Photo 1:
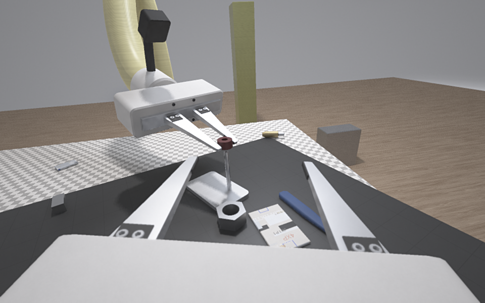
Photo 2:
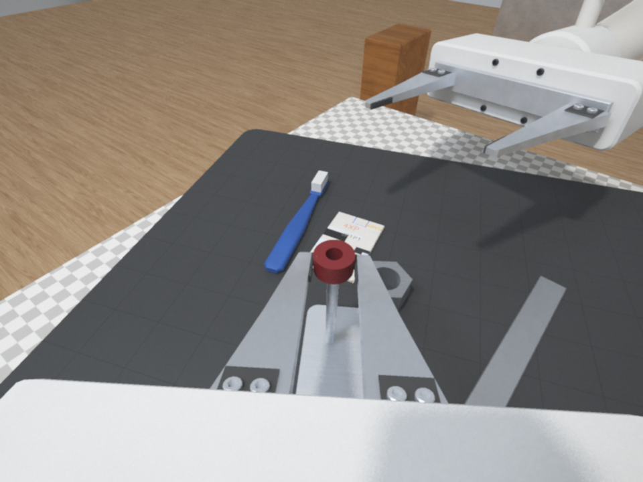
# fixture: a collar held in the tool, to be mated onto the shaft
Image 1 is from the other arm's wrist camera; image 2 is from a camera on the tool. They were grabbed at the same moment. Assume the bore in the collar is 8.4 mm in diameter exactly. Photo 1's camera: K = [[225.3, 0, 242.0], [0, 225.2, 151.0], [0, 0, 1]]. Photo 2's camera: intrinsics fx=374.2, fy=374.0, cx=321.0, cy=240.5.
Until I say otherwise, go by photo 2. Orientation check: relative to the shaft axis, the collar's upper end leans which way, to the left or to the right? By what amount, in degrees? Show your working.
Lower end at (333, 269)
10 mm back along its center line: (334, 255)
If it were straight, that would be at (334, 255)
The difference has a component of 0.1 px to the left
At about 2.09 px/mm, that's 0.1 / 2.09 = 0.0 mm
Its upper end leans asin(0.0 / 10) = 0° that way
Answer: 0 degrees
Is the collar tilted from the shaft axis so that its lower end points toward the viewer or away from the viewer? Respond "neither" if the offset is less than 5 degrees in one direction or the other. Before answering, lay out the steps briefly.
Lower end at (333, 269)
10 mm back along its center line: (334, 255)
If it were straight, that would be at (334, 255)
The difference has a component of 0.0 px away from the viewer
At about 1.49 px/mm, that's 0.0 / 1.49 = 0.0 mm
Its upper end leans asin(0.0 / 10) = 0° that way
Answer: neither
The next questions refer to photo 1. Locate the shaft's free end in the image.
(226, 150)
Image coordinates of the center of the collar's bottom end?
(225, 147)
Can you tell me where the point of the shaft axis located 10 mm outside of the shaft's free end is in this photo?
(225, 143)
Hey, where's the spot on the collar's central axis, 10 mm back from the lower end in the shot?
(224, 140)
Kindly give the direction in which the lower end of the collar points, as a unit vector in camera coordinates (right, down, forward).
[0.05, 0.90, 0.43]
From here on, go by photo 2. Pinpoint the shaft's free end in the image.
(333, 274)
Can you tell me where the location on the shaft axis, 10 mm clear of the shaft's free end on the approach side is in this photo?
(333, 261)
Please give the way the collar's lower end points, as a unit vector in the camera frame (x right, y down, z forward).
[-0.01, 0.72, 0.69]
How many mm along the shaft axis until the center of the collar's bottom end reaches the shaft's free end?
5.3 mm
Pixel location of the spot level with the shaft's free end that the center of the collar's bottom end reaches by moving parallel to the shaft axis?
(333, 276)
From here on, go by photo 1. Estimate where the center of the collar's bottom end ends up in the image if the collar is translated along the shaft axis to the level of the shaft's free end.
(225, 150)
